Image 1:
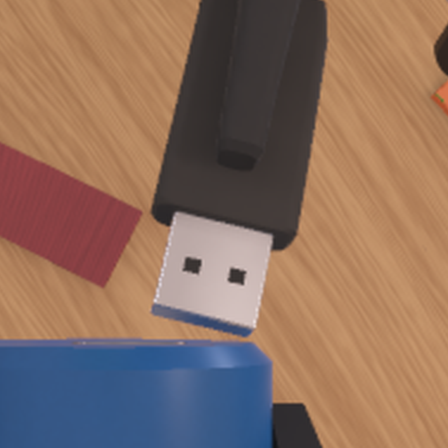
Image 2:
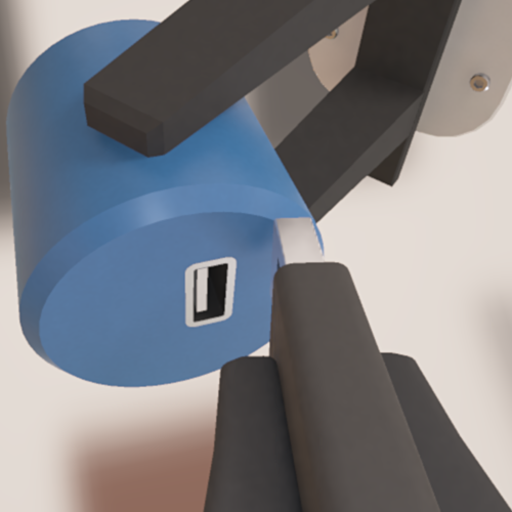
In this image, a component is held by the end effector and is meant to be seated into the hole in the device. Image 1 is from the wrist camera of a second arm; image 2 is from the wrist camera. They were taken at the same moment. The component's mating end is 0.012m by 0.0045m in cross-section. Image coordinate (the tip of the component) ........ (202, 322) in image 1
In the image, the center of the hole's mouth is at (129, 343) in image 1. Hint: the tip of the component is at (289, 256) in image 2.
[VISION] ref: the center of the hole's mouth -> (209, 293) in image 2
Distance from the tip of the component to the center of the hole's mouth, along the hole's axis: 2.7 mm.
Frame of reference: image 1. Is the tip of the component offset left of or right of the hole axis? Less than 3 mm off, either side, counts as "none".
Right

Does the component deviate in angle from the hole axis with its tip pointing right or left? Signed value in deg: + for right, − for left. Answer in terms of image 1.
-12

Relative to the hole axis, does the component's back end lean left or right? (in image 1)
Right

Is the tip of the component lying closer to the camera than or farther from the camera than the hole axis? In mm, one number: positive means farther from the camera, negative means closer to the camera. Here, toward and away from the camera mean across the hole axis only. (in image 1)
-9

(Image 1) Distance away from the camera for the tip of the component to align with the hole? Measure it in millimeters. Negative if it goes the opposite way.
9

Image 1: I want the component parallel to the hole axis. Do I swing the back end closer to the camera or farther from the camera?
Closer

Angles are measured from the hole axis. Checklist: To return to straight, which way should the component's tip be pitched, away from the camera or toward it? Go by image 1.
The tip should be pitched 15° away from the camera.
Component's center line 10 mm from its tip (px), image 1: (218, 243)
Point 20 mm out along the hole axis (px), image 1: (129, 186)
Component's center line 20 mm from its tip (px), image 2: (319, 380)
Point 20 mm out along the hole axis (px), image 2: (258, 432)
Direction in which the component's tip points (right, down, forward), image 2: [-0.01, -0.55, 0.83]
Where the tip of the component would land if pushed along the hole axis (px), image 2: (281, 241)
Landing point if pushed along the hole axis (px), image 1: (201, 345)

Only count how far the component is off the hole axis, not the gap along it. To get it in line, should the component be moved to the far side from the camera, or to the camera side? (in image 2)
To the far side from the camera, 5 mm.

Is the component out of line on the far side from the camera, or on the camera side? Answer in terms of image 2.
On the camera side, 5 mm.
